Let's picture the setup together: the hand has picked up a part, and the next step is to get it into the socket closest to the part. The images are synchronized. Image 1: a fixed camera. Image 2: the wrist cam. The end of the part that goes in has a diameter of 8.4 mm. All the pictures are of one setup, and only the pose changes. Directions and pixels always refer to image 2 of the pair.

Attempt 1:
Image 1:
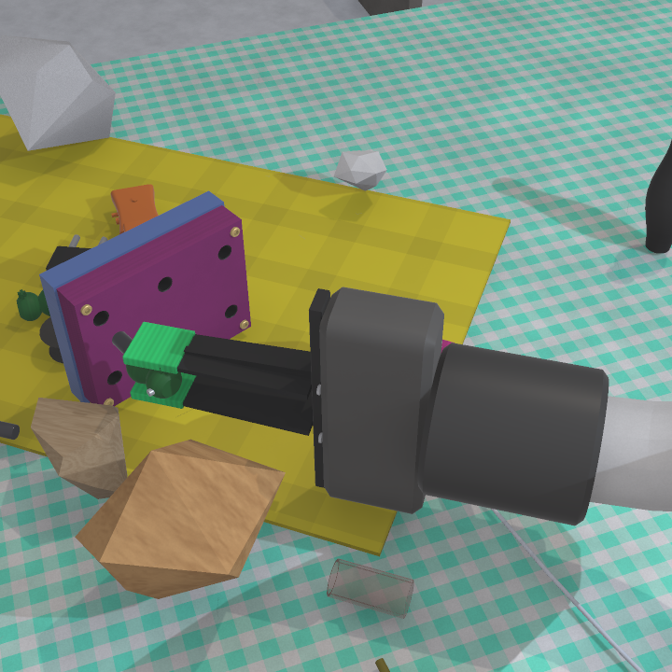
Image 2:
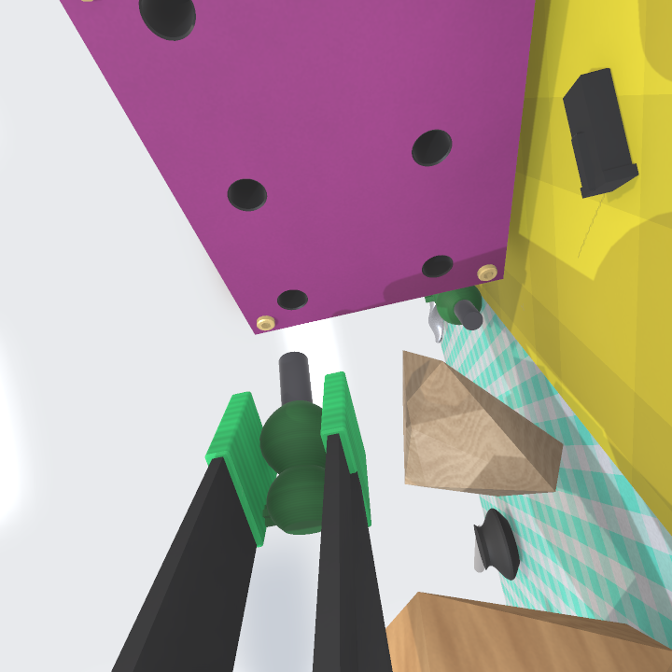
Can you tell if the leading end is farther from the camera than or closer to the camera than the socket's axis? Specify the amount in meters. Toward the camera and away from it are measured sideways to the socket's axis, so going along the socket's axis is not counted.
0.0024 m farther

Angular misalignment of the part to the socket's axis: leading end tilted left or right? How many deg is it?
0 deg
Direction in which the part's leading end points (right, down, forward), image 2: [-0.12, -0.80, 0.59]

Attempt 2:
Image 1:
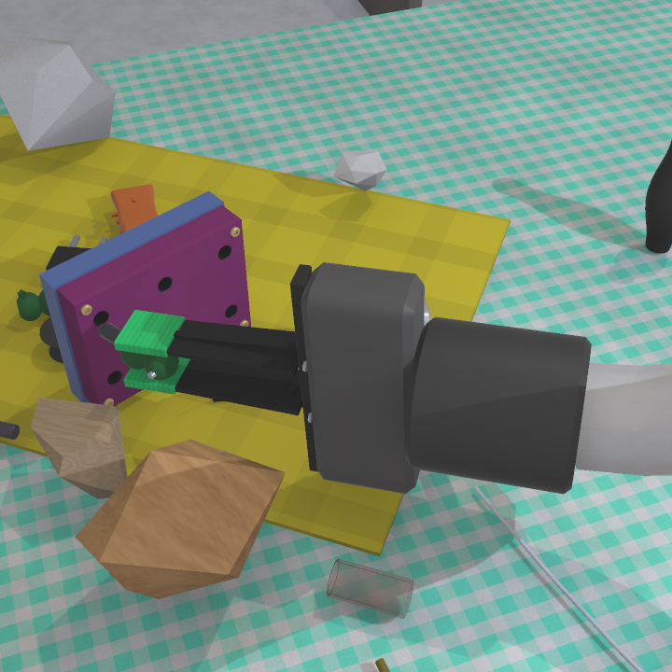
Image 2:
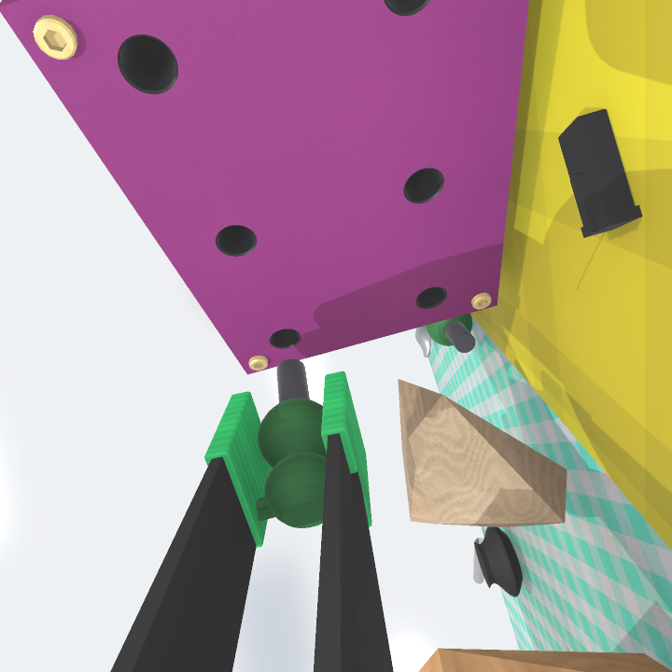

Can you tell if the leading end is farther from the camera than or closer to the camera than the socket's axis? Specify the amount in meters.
0.0032 m farther

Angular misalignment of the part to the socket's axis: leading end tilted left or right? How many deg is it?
2 deg right
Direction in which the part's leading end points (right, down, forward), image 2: [-0.14, -0.65, 0.75]
